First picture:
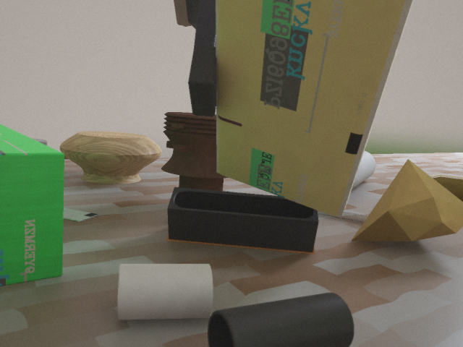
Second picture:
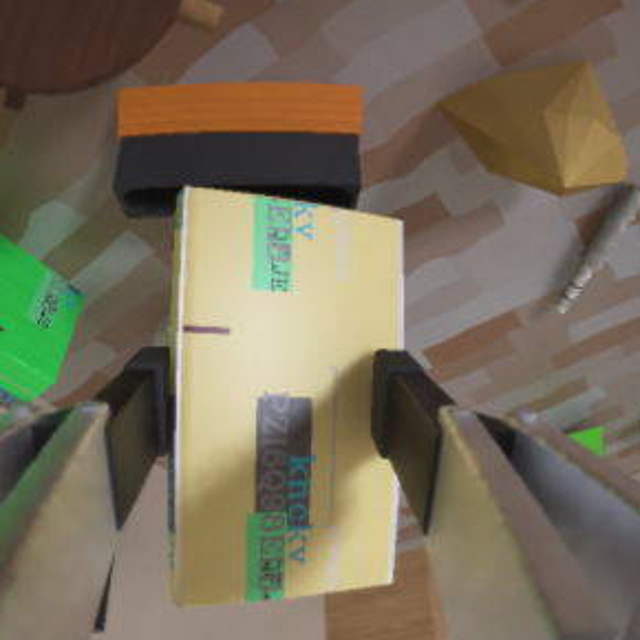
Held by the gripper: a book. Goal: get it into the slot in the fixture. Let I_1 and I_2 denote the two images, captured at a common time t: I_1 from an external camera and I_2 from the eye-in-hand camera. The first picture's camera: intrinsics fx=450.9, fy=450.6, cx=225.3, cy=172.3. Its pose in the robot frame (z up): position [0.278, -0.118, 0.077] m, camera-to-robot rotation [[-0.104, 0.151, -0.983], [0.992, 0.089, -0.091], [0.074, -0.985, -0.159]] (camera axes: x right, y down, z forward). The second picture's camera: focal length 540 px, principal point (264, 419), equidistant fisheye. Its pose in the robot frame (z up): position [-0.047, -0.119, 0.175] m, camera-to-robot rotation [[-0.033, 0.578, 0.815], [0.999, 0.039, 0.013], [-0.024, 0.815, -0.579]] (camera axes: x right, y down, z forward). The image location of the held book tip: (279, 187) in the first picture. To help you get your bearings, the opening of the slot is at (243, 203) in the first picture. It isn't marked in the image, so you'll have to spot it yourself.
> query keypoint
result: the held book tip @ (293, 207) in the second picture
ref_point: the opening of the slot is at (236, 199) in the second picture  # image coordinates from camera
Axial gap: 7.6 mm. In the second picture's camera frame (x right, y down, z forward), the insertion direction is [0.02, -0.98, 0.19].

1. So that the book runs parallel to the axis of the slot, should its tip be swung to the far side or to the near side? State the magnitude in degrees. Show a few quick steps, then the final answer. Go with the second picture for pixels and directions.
If it were straight, the book would be seen about 56° from end-on
It's seen about 70° from end-on
Its back end leans 70 - 56 = 14° to the far side, so its tip points to the near side
=> Far side, 14°
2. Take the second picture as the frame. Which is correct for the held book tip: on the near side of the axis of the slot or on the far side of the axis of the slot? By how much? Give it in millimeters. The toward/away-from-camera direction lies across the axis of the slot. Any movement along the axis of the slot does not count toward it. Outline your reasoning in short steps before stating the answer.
The second picture: tip at (293, 207), slot at (236, 199)
The first picture: tip at (279, 187), slot at (243, 203)
Let g be the gap along the axis, d the offset away from the second picture's camera, and s the offset to the right in the second picture
s ≈ 17.8 mm
In the second picture it looks 1.3 mm out along the axis: 0.83 g + 0.56 d - 0.03 s = 1.3
In the first picture it looks 10.2 mm out along the axis: 0.8 g - 0.6 d - 0.02 s = 10.2
Solving: g = 7.4 mm, d = -7.7 mm
=> Near side, 7.7 mm
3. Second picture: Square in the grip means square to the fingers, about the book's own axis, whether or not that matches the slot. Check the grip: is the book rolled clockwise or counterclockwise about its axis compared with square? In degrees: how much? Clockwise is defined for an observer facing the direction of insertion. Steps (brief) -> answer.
Across its tip, its midline runs from (179, 192) to (392, 224)
Square in the fingers, that would run from (179, 207) to (407, 213)
So it's rolled about 20° clockwise
=> Clockwise, 20°
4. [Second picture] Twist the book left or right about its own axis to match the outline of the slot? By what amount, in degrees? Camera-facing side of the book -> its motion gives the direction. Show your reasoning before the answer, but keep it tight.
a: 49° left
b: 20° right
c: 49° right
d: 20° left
Across its tip, its midline runs from (179, 192) to (392, 224)
Matched to the slot, that would run from (179, 207) to (407, 213)
So it's rolled about 20° right
=> d
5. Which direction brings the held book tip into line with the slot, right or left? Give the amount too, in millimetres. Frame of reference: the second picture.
Left, 17.8 mm
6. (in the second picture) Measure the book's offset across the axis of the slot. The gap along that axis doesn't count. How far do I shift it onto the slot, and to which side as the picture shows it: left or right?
17.8 mm to the left
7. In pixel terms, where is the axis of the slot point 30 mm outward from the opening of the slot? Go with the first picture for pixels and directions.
(247, 155)
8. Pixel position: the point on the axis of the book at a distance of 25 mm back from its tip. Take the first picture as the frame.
(284, 153)
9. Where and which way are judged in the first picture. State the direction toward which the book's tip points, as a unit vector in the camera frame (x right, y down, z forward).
[-0.01, 0.68, 0.73]
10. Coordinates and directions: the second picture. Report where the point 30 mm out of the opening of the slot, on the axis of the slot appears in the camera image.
(232, 282)
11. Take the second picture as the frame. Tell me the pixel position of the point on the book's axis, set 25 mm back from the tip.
(292, 286)
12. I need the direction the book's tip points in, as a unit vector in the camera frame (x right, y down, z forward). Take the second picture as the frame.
[0.02, -1.00, -0.05]
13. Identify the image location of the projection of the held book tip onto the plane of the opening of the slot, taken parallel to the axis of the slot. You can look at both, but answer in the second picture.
(293, 187)
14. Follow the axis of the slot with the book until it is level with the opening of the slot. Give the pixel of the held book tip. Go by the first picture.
(277, 198)
